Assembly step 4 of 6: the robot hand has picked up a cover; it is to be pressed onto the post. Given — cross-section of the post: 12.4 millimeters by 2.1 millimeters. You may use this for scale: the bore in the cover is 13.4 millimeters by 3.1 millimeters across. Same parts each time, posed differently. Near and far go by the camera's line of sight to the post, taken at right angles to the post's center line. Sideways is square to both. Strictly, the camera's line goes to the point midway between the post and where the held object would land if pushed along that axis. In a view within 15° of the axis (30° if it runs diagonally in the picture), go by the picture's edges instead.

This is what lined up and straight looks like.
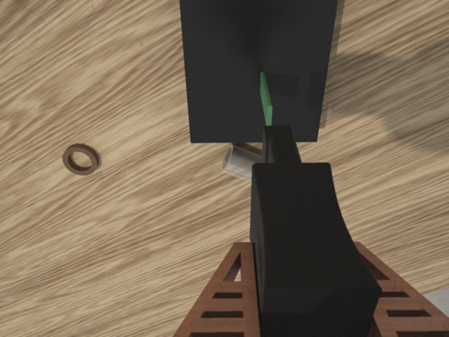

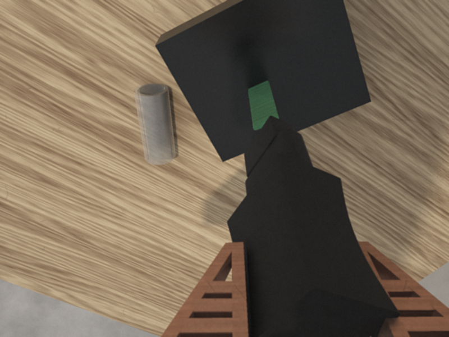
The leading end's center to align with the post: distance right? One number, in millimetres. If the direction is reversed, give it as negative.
0.7
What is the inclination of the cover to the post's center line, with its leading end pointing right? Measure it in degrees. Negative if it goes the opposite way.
-1
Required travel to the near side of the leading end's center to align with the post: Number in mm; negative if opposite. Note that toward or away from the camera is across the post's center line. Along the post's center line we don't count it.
-3.1
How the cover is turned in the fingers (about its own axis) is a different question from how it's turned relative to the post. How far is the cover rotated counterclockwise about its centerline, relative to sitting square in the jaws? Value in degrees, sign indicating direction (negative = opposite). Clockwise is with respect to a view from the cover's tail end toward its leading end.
-28
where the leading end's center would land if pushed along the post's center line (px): (263, 118)
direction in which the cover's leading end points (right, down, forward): [-0.04, -0.62, 0.78]
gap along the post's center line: 19.9 mm

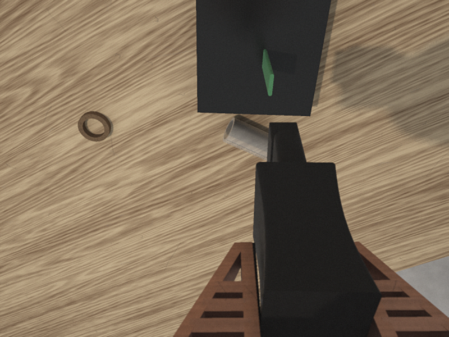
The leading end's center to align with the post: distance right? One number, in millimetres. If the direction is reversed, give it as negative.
1.9
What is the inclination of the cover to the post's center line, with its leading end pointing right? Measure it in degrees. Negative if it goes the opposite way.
2
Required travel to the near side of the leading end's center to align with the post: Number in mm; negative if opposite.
0.3
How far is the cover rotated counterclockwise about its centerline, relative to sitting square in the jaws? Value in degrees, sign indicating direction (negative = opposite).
0
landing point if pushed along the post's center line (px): (267, 86)
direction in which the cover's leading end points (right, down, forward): [0.03, -0.59, 0.81]
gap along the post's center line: 62.0 mm

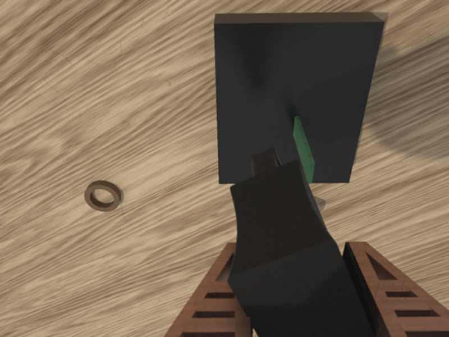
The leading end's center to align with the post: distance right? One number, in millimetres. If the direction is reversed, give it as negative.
16.7
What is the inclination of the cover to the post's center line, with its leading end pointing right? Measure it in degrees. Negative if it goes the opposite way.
-3
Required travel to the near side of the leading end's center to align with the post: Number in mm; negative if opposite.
-10.9
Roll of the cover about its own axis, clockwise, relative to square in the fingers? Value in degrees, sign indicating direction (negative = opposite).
-24
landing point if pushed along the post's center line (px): (269, 162)
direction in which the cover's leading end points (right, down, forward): [0.01, -0.38, 0.93]
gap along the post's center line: 8.2 mm

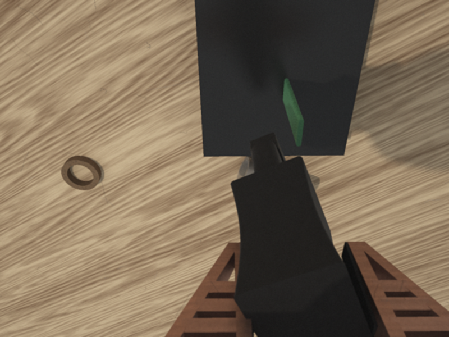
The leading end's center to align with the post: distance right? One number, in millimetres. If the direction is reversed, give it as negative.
14.0
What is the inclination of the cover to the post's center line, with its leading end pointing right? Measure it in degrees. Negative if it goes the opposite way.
-2
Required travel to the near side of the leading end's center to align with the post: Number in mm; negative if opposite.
6.3
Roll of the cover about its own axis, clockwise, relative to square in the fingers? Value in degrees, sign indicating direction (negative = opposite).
-23
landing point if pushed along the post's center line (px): (269, 154)
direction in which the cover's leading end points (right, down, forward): [-0.01, -0.50, 0.87]
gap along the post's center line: 2.8 mm

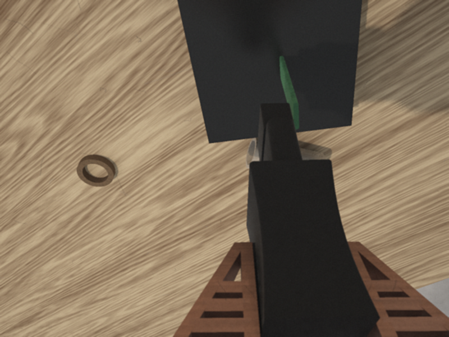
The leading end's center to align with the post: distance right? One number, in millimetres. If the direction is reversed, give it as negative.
9.7
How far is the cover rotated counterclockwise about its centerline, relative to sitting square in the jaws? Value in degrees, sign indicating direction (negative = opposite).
0
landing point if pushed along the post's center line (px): (271, 118)
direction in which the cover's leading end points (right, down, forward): [-0.03, -0.72, 0.69]
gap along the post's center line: 4.9 mm

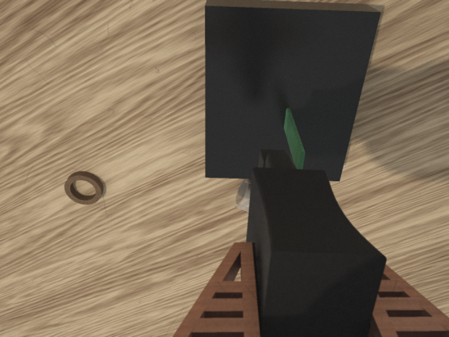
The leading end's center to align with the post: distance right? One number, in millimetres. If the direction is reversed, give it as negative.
13.6
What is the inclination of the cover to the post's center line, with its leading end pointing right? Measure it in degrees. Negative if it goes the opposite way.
-4
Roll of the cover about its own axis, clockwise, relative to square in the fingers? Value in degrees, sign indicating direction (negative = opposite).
4
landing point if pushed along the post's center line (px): (269, 167)
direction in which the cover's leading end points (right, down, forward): [-0.02, -0.38, 0.93]
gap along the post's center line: 4.3 mm

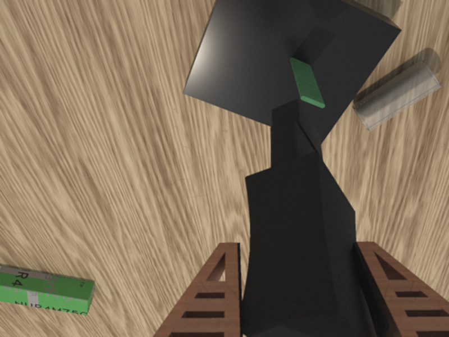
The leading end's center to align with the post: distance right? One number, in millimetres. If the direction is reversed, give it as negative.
8.9
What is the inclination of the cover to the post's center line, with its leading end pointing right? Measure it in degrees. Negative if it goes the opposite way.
6
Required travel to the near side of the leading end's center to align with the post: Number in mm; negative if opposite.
-10.5
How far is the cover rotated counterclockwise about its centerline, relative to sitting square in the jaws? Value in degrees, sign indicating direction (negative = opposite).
32
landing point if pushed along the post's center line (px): (288, 88)
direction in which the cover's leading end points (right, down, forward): [0.07, -0.74, 0.67]
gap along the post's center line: 29.6 mm
